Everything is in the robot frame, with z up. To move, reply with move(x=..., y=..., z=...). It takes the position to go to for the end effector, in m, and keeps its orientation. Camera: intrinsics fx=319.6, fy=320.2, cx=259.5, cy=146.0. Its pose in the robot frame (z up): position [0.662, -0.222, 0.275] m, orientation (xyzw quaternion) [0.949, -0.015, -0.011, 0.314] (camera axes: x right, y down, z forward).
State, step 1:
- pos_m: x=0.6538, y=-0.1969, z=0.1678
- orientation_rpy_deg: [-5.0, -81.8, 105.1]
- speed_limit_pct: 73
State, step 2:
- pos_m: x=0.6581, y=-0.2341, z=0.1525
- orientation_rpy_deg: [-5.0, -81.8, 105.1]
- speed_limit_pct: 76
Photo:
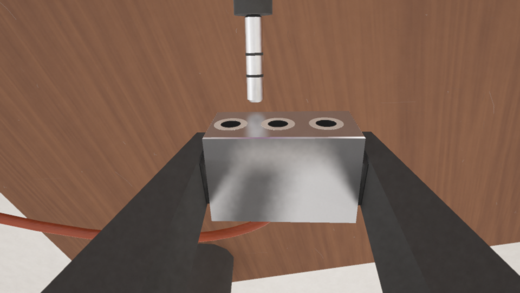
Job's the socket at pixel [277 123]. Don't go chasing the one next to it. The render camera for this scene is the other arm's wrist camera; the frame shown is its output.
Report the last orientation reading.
[-5.0, -81.8, 105.1]
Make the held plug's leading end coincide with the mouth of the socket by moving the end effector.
move(x=0.6660, y=-0.2338, z=0.1689)
